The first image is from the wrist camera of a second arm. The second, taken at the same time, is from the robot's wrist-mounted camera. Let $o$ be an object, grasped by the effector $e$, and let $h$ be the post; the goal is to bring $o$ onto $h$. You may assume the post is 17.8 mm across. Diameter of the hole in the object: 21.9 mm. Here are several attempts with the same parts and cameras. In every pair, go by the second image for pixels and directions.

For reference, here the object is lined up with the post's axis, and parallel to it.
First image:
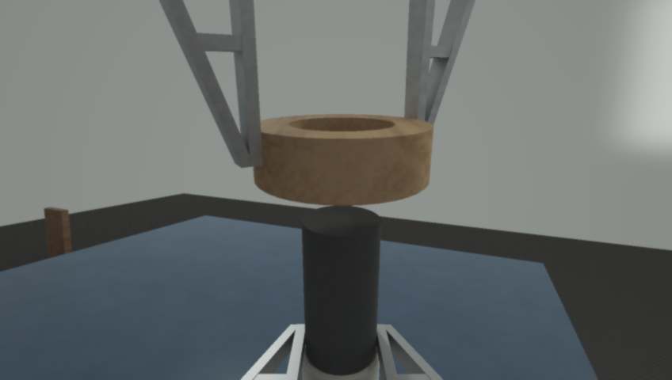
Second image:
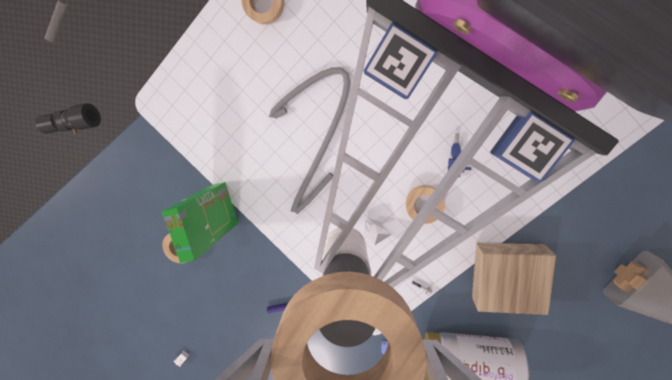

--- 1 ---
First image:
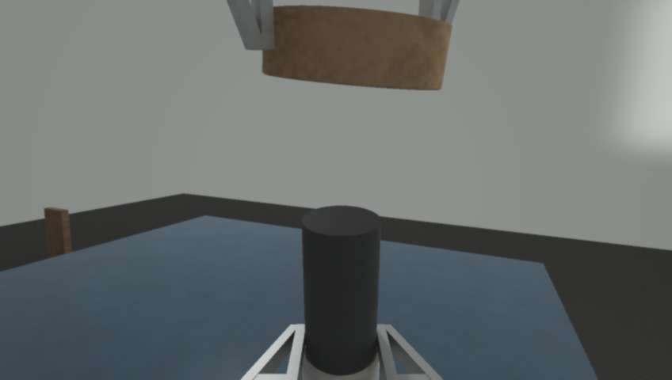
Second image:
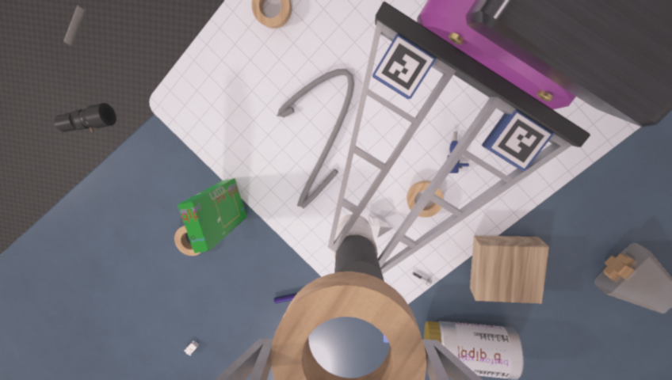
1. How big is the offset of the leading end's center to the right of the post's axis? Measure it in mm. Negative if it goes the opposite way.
-4.2

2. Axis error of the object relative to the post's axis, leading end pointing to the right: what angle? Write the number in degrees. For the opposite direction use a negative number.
3

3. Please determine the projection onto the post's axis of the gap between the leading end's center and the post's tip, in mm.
29.6
